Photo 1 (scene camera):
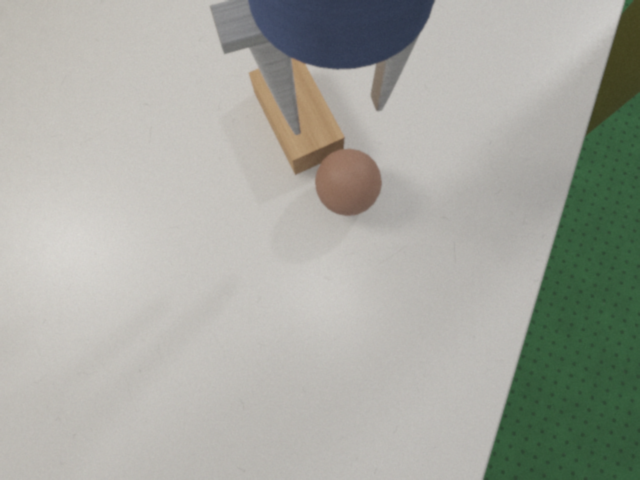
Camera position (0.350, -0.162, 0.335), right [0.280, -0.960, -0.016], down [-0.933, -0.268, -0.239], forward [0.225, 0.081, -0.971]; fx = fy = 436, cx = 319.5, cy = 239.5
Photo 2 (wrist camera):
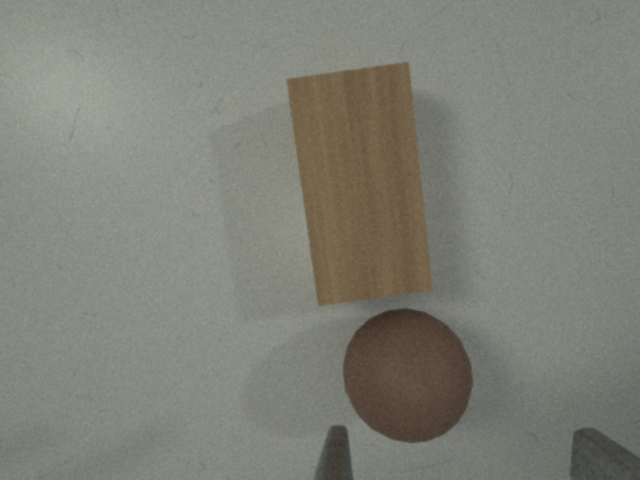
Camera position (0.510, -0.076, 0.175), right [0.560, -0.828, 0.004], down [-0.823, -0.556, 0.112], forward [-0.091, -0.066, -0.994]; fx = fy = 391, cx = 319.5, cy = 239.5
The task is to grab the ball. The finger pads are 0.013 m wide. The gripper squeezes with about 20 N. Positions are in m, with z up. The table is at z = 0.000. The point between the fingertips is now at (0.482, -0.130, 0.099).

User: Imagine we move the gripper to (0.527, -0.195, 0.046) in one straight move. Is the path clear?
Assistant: Yes.

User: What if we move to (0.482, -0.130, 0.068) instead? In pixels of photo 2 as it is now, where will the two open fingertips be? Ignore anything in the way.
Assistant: (339, 380) and (501, 382)

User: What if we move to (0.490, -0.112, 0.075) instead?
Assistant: (302, 332) and (478, 334)

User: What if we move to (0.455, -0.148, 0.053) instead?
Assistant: (334, 451) and (473, 452)
